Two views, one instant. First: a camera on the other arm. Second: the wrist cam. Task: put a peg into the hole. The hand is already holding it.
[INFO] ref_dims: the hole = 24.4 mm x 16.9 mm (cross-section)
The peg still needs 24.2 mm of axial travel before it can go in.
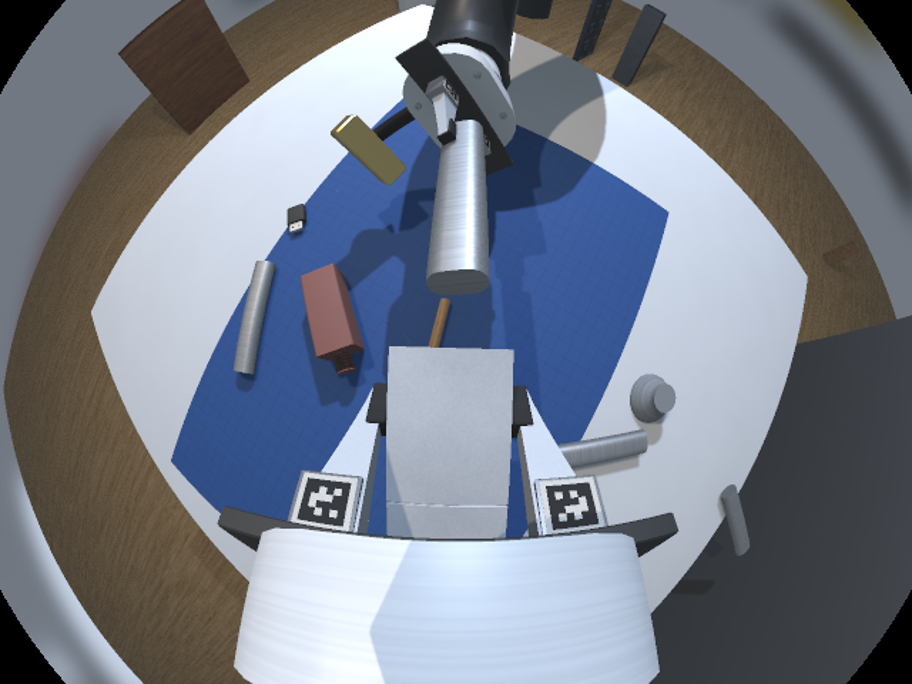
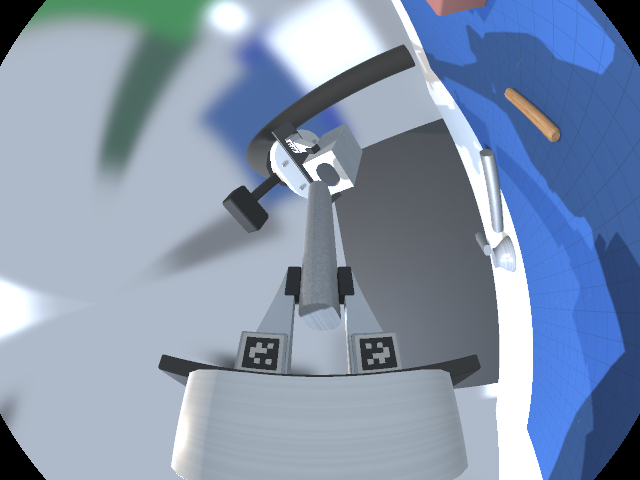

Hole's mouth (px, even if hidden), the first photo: (451, 352)
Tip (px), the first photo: (457, 282)
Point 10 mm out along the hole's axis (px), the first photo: (452, 323)
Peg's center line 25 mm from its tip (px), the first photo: (459, 231)
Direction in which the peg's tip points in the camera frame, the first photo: [-0.03, 0.91, -0.41]
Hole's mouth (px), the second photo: (328, 175)
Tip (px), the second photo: (320, 193)
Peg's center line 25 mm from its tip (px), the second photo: (320, 210)
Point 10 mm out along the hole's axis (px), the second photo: (325, 181)
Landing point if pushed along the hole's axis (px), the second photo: (327, 177)
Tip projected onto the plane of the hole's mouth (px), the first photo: (455, 352)
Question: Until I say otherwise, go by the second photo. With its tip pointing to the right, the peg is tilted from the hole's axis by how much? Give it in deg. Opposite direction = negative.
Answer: -11
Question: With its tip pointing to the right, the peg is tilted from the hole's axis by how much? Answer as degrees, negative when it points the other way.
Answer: -11
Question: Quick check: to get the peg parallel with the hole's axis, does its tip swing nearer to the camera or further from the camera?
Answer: Nearer
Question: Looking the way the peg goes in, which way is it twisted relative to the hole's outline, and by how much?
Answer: Clockwise, 13°
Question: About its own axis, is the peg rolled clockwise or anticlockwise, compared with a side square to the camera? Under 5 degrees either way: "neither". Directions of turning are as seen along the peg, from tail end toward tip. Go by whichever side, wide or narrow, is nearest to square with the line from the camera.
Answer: Anticlockwise
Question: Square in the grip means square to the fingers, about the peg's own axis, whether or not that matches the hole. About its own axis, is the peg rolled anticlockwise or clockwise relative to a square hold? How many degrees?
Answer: 19 degrees anticlockwise
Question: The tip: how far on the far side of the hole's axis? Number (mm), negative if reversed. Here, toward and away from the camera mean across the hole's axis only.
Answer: 2
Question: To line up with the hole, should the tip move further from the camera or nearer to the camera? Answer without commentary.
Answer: Nearer
